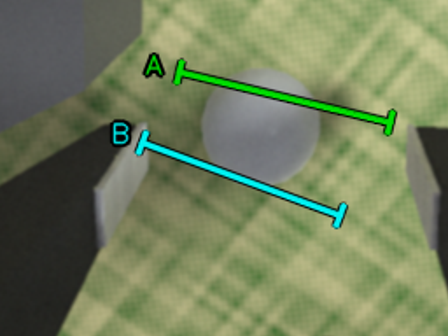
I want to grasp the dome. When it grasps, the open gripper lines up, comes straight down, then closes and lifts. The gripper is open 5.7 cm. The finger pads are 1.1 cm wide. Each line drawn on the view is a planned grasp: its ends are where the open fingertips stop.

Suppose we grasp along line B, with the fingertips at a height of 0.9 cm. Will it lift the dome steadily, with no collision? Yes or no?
No
